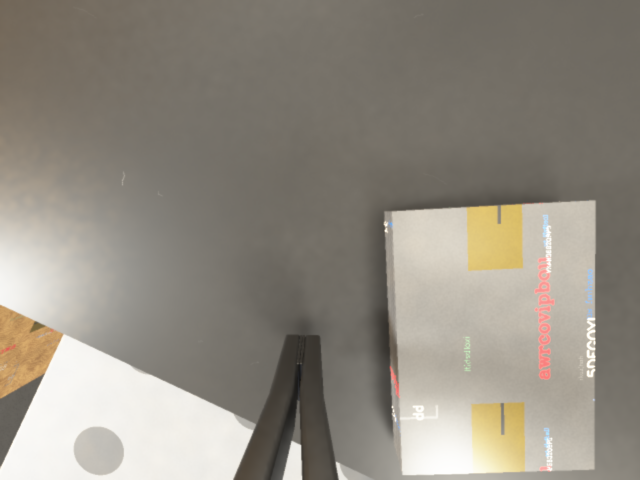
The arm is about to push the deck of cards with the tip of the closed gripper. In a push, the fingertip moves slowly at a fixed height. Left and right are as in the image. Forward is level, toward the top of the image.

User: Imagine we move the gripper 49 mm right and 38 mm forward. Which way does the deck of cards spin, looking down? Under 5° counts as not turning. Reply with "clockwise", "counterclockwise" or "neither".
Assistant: clockwise

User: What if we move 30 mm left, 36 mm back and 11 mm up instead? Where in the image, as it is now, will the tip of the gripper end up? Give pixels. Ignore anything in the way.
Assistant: (219, 460)

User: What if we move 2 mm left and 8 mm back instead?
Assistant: (298, 373)
